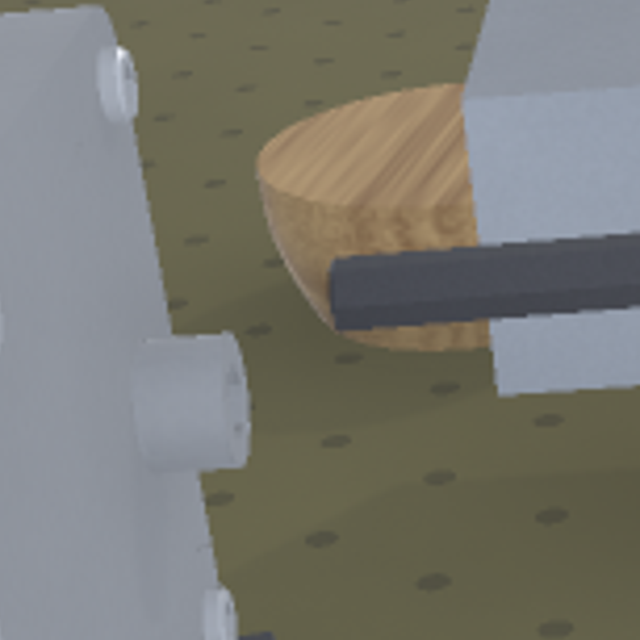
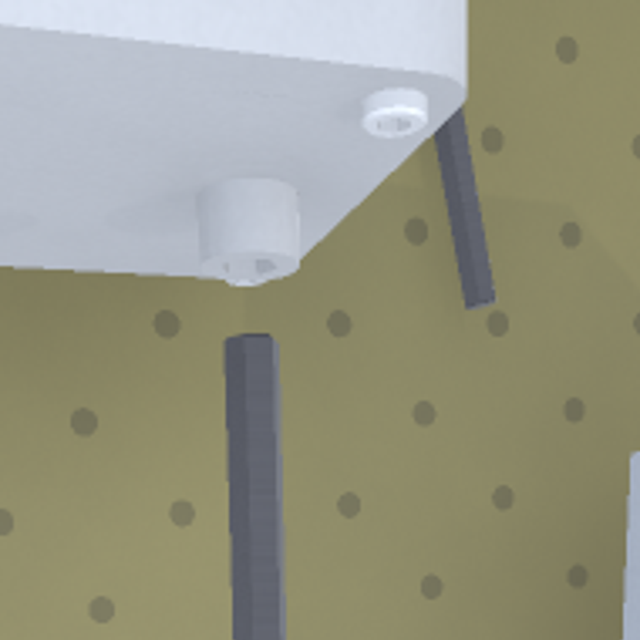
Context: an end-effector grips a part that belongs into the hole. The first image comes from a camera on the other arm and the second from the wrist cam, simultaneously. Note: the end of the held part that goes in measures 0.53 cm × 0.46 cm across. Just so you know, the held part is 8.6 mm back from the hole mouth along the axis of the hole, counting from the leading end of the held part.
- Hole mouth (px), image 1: (235, 400)
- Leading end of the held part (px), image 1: (333, 294)
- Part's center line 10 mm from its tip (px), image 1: (474, 283)
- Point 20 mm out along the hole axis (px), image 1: (509, 377)
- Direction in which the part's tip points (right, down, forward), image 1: [-1.00, 0.08, 0.02]
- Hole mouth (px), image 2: (249, 267)
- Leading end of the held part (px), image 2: (251, 338)
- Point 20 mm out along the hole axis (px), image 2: (256, 478)
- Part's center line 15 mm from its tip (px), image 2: (256, 507)
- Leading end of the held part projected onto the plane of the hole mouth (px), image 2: (248, 237)
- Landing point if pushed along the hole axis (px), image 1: (211, 305)
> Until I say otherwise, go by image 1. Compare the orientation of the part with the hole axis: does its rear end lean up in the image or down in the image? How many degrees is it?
0°
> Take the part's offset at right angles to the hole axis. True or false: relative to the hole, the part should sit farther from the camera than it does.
True
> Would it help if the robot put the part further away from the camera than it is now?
Yes
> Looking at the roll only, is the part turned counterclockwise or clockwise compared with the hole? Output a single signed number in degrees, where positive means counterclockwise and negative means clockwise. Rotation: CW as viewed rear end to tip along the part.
0
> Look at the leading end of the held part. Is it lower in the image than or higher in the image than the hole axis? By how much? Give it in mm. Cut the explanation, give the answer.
6.9 mm higher
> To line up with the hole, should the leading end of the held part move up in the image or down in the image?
Down
